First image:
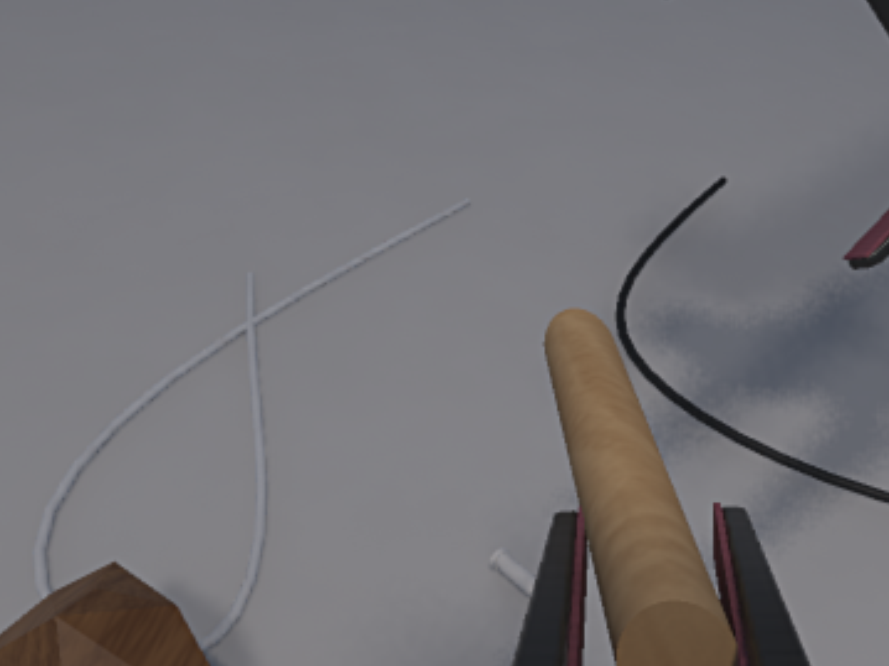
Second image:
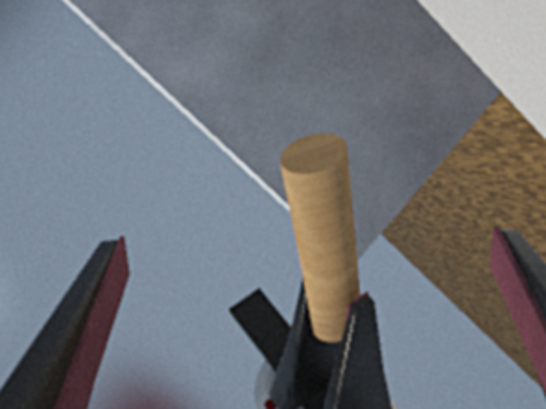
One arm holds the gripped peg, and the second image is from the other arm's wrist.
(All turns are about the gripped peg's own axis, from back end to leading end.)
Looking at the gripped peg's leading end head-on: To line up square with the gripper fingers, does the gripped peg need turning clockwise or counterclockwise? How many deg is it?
Counterclockwise, 18°
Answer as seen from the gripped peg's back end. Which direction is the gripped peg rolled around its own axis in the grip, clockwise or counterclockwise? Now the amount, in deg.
Counterclockwise, 18°
